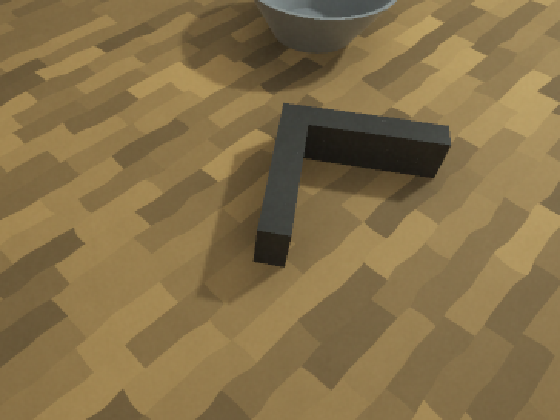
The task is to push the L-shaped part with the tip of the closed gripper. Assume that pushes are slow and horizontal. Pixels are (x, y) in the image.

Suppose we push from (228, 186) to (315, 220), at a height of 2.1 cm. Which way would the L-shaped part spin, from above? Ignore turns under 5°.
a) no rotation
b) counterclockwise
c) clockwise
b
